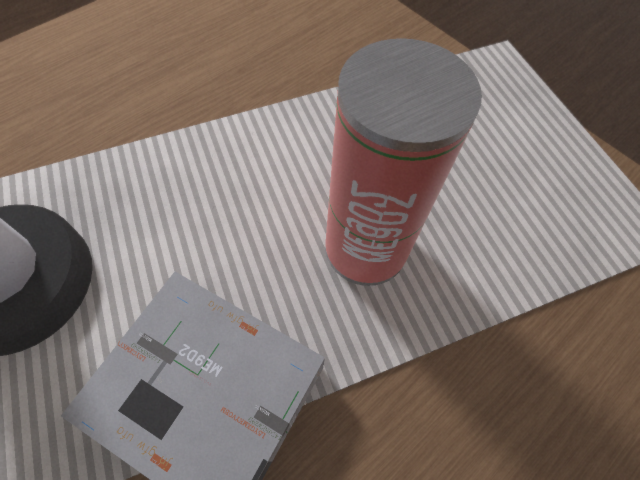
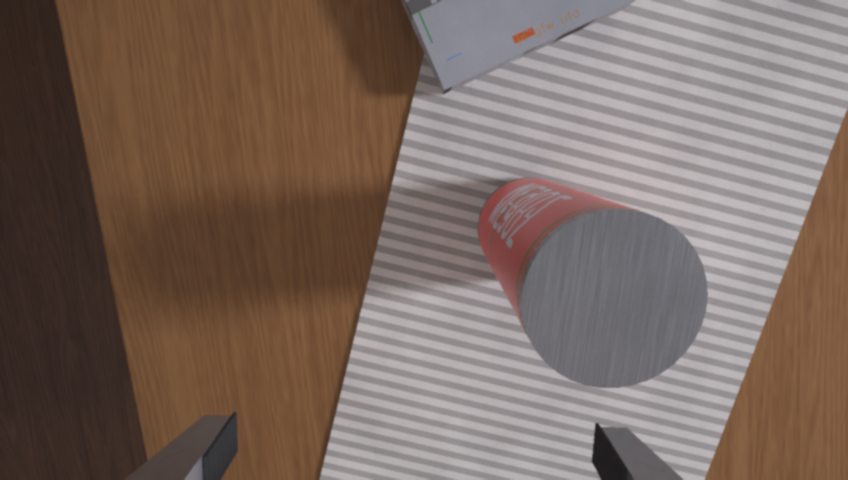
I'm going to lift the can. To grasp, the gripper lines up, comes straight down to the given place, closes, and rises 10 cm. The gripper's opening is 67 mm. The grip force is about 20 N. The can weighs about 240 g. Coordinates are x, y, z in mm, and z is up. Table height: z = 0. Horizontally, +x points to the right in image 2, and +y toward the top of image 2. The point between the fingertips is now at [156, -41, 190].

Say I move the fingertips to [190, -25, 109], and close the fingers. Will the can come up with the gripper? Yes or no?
No
